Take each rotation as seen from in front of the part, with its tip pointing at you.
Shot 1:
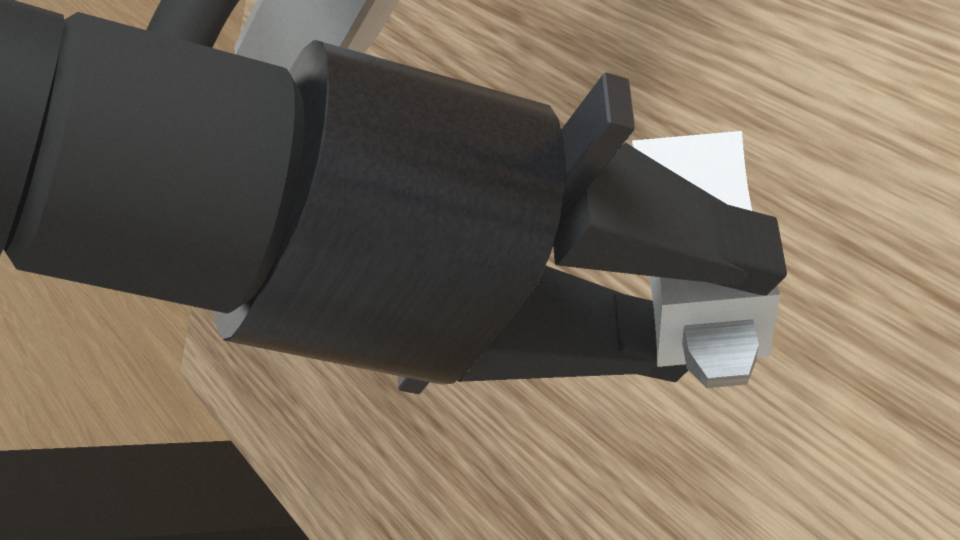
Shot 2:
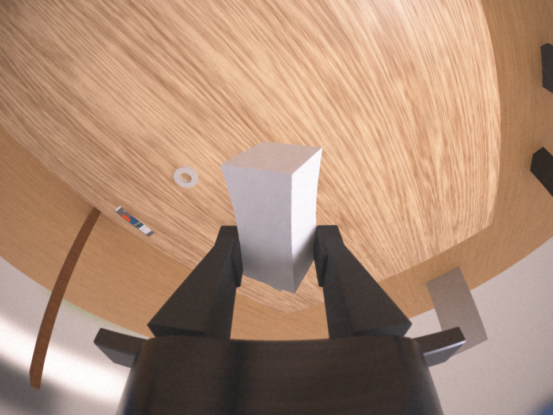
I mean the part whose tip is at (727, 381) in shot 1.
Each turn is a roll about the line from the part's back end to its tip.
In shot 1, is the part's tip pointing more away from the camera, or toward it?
toward
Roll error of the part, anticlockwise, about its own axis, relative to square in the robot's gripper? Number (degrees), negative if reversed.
27.1
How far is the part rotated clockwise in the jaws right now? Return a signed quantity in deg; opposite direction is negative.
-27.1
